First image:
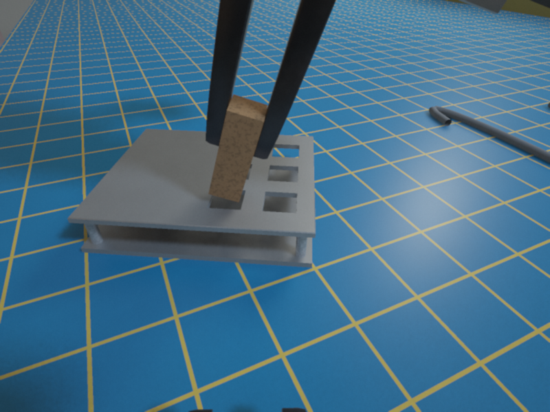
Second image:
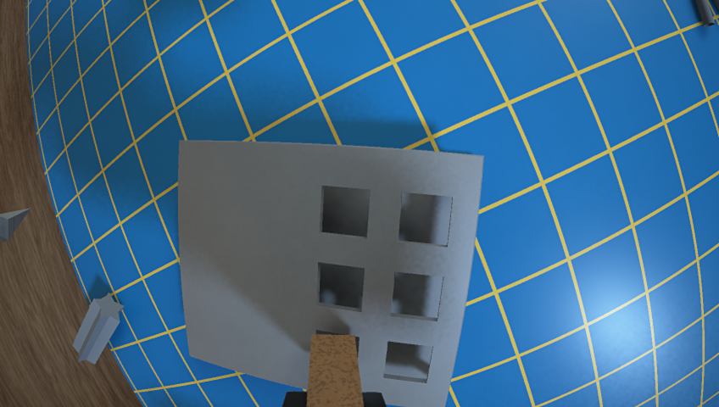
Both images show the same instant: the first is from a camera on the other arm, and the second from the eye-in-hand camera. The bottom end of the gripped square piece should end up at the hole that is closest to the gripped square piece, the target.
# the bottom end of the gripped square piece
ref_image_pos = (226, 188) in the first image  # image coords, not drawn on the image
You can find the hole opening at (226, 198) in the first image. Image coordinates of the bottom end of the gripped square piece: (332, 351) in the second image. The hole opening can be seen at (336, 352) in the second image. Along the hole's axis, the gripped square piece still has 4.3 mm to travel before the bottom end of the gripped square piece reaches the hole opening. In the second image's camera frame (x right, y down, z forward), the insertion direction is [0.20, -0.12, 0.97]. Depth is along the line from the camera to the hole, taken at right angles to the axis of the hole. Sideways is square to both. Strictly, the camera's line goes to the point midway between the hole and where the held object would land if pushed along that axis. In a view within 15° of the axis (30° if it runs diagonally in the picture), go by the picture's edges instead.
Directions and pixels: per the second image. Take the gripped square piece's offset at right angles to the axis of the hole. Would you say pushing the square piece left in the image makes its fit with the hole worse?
Yes
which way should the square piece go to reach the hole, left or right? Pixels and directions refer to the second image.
right
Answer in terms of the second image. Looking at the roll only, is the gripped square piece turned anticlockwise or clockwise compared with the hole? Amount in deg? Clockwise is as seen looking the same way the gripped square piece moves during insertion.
1° anticlockwise
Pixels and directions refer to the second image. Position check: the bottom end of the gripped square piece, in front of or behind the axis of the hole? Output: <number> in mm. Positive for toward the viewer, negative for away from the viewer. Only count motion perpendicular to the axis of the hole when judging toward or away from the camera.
2.3
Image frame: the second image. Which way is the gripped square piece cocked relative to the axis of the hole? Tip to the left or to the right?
left
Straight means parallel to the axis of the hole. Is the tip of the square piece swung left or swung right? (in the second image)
It's swung left.
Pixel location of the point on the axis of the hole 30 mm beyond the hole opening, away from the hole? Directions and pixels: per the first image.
(221, 142)
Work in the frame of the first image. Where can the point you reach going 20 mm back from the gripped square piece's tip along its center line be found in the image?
(235, 155)
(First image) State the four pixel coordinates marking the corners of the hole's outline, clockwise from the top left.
(214, 188), (245, 190), (240, 209), (206, 207)
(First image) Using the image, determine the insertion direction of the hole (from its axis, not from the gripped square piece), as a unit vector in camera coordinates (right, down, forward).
[-0.01, 0.80, 0.61]
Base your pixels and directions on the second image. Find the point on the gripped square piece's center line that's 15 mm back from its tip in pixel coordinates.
(333, 379)
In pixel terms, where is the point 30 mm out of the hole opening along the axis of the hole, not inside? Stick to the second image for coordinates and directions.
(309, 401)
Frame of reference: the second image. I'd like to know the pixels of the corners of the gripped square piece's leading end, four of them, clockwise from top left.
(311, 334), (354, 334), (352, 367), (311, 367)
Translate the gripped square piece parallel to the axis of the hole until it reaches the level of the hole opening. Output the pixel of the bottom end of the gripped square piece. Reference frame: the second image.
(335, 346)
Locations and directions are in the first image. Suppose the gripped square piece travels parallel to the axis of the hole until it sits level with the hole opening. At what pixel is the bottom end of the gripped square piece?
(227, 195)
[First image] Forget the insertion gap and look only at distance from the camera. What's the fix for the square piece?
Move it toward the camera.
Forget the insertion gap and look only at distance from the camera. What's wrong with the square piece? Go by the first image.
Too far from the camera.
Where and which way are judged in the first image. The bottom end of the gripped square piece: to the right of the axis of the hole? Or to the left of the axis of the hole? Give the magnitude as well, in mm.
0.3 mm right
